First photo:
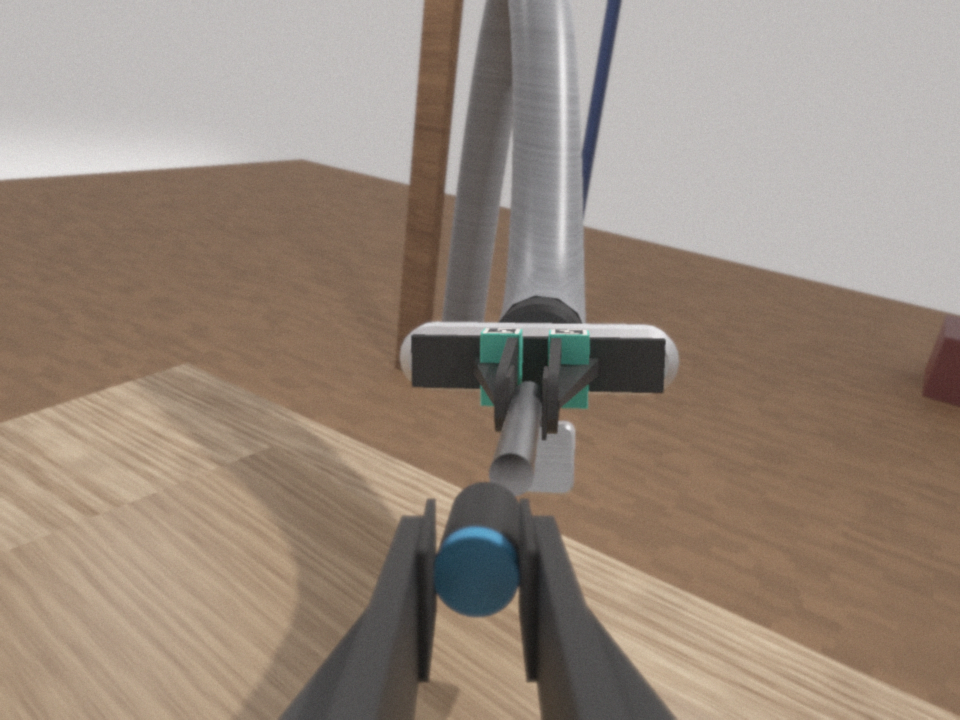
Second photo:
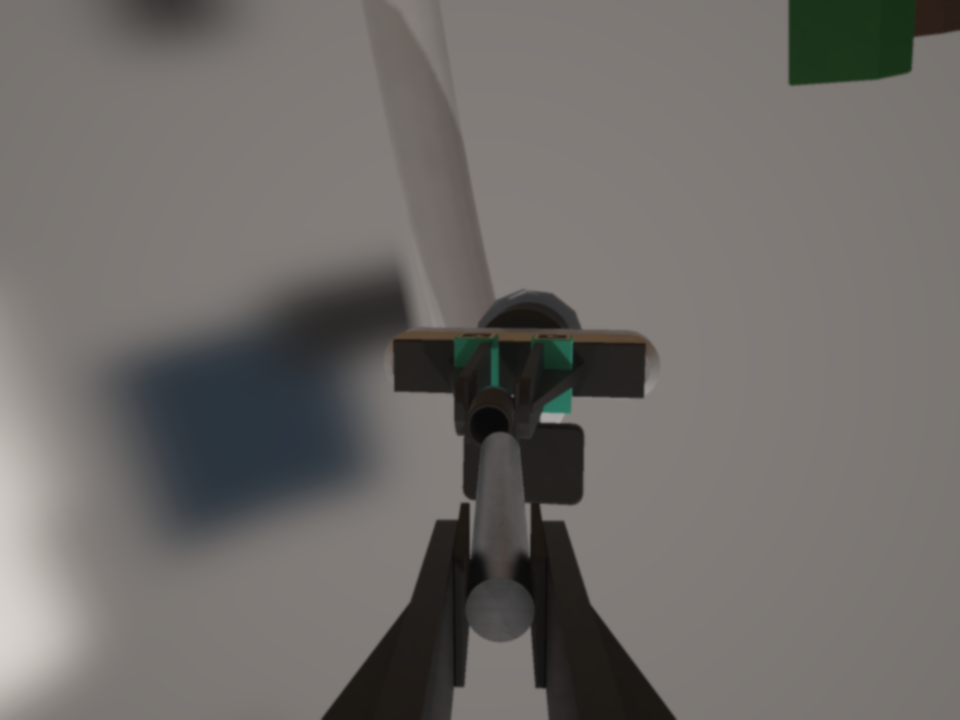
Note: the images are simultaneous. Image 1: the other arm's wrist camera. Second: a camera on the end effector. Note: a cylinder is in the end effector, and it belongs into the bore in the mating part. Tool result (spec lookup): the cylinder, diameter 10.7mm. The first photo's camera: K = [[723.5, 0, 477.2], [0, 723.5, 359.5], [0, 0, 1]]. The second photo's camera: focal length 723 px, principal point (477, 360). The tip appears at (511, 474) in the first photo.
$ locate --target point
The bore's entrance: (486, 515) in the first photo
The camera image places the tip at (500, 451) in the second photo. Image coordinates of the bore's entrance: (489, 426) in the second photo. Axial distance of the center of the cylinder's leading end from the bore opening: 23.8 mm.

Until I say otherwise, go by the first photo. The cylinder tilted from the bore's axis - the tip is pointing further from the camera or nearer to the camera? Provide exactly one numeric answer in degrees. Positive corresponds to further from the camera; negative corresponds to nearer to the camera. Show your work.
Tip at (511, 474)
50 mm back along its center line: (522, 421)
If it were straight, that would be at (516, 421)
The difference has a component of 1.0 px nearer to the camera
At about 3.2 px/mm, that's 1.0 / 3.2 = 0.3 mm
Its back end leans asin(0.3 / 50) = 0° that way
Answer: 0

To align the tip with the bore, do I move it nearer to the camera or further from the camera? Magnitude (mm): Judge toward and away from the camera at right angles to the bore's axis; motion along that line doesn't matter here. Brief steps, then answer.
Tip at (511, 474), bore at (486, 515)
Gap along the axis ≈ 23.8 mm
Pushed straight in, it lands at (507, 512)
Its miss has a component of 5.9 px nearer to the camera
Scale that way ≈ 4.65 px/mm
Offset = 5.9 / 4.65 = 1.3 mm
Answer: further, 1.3 mm

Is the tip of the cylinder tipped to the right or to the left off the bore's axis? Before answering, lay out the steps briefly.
Tip at (511, 474)
50 mm back along its center line: (522, 421)
If it were straight, that would be at (516, 421)
The difference has a component of 6.2 px to the right
At about 3.3 px/mm, that's 6.2 / 3.3 = 1.9 mm
Its back end leans asin(1.9 / 50) = 2° that way, so its tip points to the left
Answer: left

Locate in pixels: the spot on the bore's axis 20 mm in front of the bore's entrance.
(492, 482)

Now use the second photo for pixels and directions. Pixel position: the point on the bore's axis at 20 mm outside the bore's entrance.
(485, 444)

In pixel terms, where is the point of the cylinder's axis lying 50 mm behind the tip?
(500, 521)

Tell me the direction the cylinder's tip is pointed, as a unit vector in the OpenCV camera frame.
[0.03, -0.16, 0.99]

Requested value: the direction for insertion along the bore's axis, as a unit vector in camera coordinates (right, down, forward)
[0.07, -0.16, 0.98]

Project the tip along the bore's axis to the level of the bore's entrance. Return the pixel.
(503, 429)

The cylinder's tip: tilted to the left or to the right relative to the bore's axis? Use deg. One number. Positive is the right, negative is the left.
-2

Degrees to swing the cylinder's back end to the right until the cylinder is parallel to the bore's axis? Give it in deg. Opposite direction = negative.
-2
